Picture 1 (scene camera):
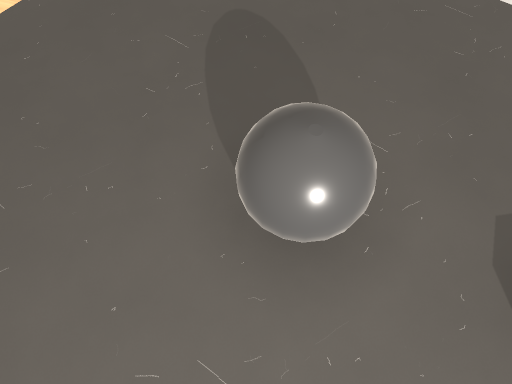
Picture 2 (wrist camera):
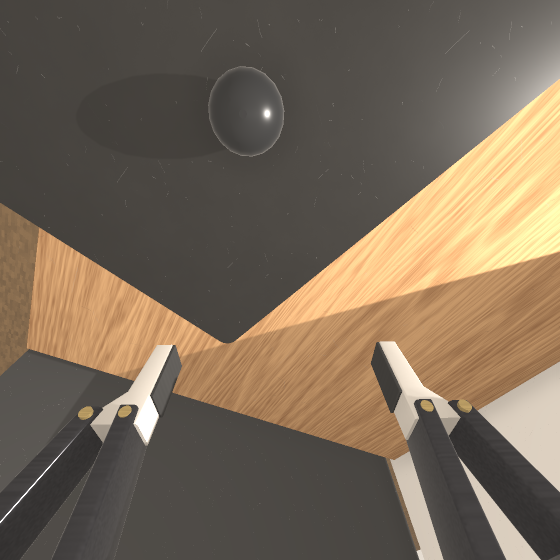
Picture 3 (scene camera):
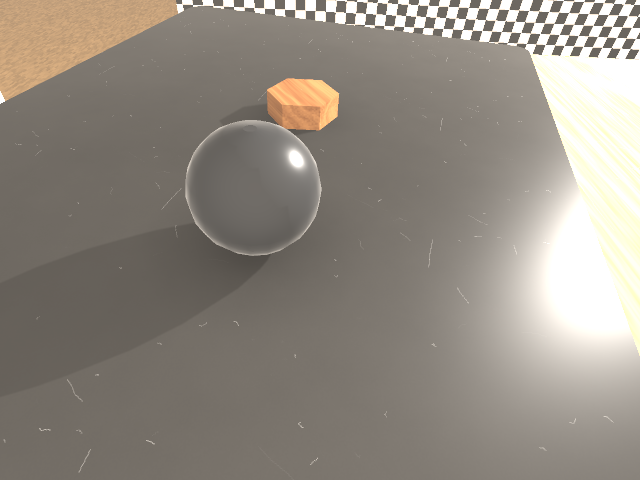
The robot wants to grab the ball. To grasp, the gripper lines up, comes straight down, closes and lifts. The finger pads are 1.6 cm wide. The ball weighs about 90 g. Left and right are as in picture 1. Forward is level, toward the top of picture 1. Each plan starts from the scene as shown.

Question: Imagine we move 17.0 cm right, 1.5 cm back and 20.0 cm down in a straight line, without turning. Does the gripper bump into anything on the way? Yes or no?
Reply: Yes

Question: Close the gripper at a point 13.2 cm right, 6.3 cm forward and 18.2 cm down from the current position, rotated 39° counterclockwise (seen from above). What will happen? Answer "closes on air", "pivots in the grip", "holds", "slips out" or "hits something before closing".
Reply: slips out

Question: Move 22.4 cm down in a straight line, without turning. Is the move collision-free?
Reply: No

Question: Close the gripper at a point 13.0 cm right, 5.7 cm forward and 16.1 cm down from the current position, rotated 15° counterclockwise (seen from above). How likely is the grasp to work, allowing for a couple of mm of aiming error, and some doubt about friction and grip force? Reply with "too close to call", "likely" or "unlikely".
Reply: unlikely

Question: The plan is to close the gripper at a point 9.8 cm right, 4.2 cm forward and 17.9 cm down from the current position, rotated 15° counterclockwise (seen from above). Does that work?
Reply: Yes.
